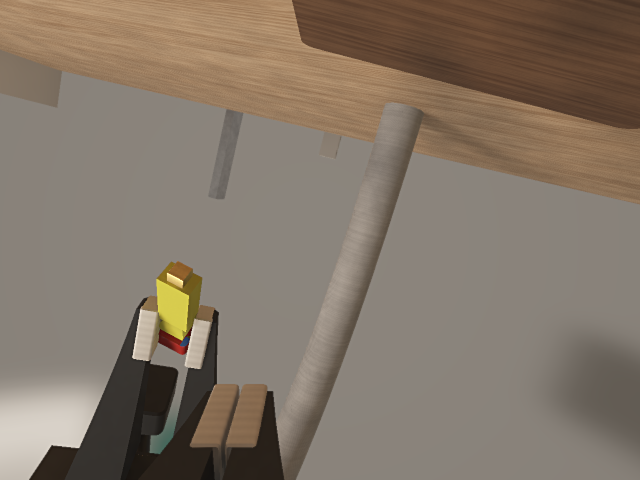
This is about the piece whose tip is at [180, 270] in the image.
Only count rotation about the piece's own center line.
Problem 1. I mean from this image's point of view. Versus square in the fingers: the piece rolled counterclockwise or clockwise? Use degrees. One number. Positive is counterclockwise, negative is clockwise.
-19
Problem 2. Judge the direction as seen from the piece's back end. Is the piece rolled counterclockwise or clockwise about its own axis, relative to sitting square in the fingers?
counterclockwise
